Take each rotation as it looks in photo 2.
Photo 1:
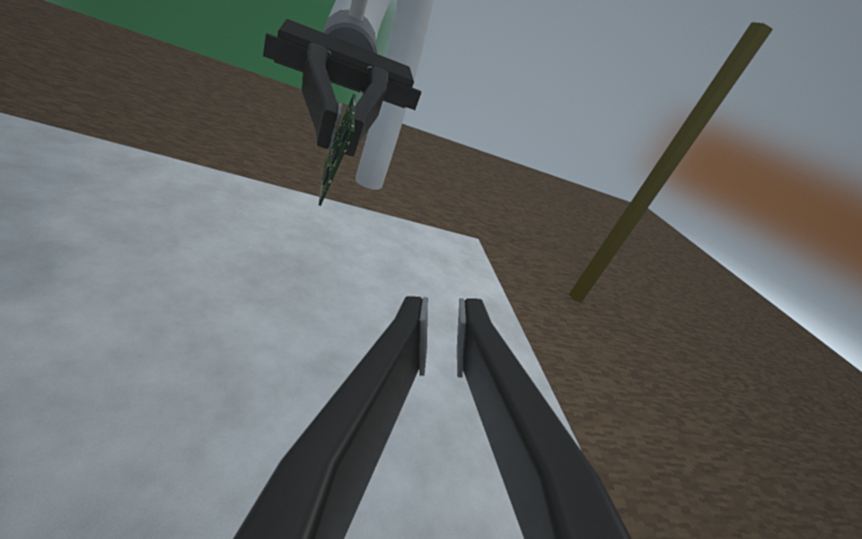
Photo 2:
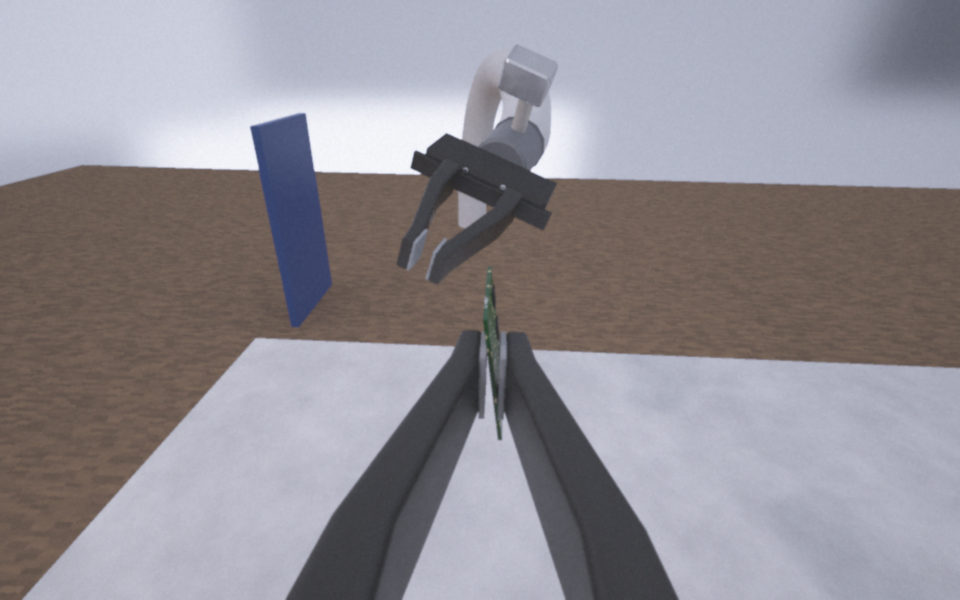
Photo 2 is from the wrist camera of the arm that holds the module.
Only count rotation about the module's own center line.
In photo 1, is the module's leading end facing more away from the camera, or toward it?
Toward
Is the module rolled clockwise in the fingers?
No
